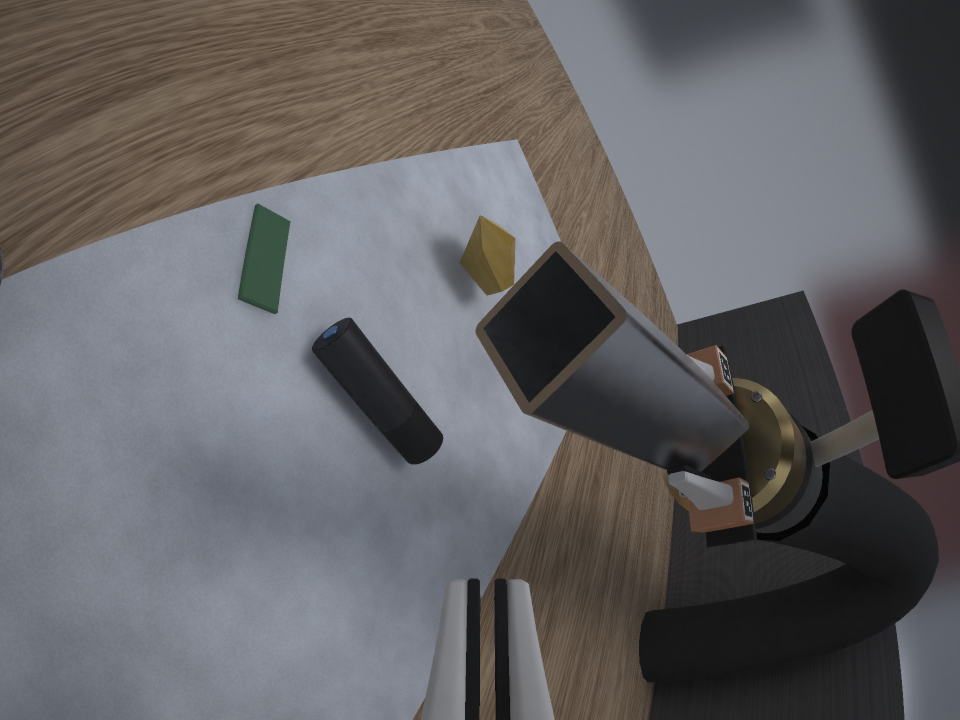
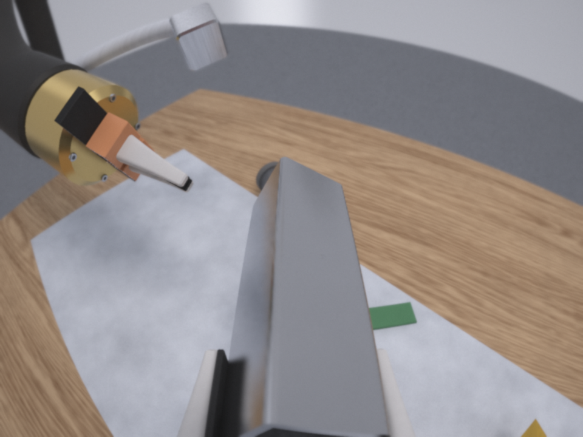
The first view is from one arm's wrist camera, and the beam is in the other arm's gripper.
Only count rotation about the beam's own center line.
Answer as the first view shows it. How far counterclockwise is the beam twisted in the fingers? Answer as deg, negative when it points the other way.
29
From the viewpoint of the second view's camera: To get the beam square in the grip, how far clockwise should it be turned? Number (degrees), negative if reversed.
-29
